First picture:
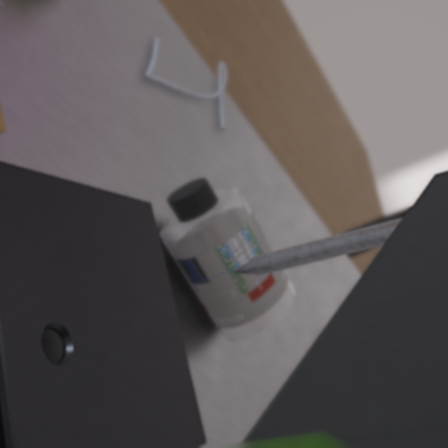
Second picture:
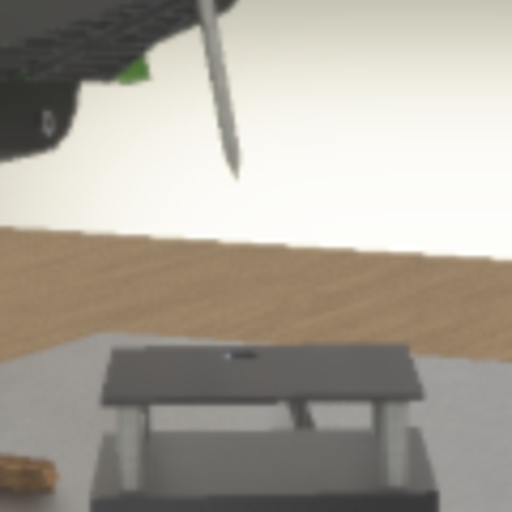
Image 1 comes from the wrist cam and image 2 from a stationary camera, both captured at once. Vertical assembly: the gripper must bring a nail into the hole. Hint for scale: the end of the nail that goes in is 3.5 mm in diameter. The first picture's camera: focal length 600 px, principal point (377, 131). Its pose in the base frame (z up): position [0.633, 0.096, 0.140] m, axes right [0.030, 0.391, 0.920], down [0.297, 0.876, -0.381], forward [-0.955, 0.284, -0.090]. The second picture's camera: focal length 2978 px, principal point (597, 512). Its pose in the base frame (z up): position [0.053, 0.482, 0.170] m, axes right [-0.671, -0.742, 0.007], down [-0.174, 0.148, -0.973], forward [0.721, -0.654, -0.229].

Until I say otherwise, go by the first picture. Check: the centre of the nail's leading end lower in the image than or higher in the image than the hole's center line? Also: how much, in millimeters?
higher, 0.2 mm

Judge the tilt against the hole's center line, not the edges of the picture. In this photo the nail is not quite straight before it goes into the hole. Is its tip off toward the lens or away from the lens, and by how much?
Away from the lens, 13°

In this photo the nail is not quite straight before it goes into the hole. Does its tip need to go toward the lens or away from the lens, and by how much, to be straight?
Toward the lens, 13°

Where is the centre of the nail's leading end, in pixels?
(234, 271)

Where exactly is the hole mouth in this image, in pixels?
(57, 343)

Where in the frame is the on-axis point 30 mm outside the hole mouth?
(208, 283)

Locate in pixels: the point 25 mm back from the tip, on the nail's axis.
(364, 238)

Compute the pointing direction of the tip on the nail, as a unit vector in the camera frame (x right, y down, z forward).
[-0.90, 0.28, 0.32]

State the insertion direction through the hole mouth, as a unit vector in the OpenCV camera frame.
[-0.92, 0.38, 0.09]

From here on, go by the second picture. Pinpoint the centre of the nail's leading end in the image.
(237, 182)

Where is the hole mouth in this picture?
(239, 355)

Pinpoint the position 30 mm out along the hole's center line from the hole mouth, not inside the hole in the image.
(236, 207)

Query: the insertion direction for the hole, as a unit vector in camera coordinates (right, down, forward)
[-0.01, 0.97, 0.23]

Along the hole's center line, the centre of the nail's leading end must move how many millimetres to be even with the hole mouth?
35.0 mm

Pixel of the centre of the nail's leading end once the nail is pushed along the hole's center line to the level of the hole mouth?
(240, 355)

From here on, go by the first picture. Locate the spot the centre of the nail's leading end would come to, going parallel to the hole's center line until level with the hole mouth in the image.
(57, 342)

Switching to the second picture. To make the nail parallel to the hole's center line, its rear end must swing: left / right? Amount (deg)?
right, 9 degrees

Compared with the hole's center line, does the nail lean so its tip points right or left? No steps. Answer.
right
